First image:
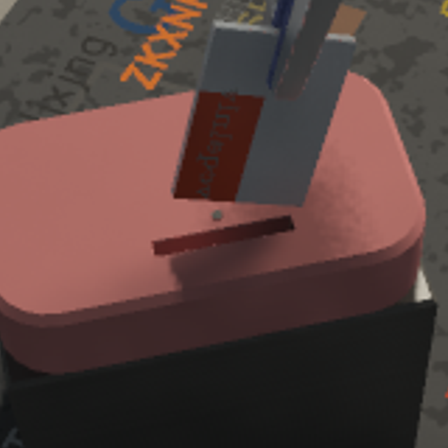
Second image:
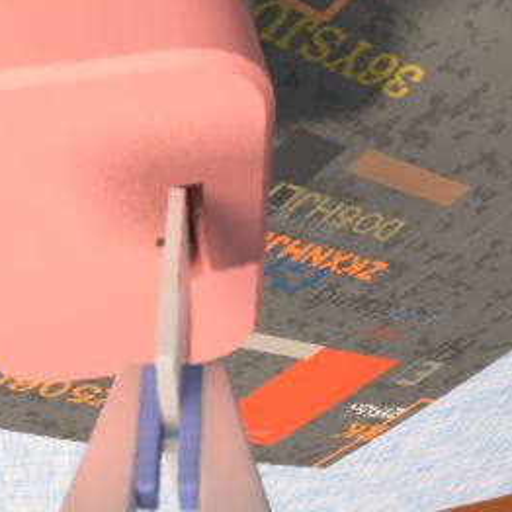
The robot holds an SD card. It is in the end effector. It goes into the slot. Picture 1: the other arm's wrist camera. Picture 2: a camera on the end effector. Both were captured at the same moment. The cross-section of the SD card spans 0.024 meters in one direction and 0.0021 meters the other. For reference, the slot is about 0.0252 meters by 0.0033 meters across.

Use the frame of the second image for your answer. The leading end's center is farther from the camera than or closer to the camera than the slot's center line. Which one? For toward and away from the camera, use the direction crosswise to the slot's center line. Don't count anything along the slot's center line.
closer
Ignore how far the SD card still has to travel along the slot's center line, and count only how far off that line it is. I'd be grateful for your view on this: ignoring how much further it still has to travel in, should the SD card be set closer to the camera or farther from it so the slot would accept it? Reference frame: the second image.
farther
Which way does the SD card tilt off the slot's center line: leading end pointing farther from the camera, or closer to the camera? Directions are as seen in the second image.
farther
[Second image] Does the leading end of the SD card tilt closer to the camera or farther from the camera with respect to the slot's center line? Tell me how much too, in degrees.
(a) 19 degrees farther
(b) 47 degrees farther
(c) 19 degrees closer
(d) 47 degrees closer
a
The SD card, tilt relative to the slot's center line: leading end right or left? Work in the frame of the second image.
right
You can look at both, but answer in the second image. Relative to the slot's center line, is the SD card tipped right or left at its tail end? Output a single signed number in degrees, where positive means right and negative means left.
-9
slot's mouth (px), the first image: (223, 235)
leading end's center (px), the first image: (237, 199)
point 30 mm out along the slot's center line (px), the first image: (216, 109)
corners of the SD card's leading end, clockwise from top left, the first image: (170, 191), (299, 200), (302, 207), (172, 199)
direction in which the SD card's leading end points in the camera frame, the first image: [-0.24, 0.65, 0.72]
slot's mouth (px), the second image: (193, 236)
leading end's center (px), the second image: (181, 258)
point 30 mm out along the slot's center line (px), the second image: (233, 422)
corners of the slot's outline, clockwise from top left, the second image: (179, 186), (203, 183), (205, 279), (184, 283)
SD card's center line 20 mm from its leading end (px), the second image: (175, 358)
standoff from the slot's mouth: 6 mm
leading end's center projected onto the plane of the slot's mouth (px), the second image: (175, 226)
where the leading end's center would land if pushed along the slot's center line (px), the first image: (238, 221)
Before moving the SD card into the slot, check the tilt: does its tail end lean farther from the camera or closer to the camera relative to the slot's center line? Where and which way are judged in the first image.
farther
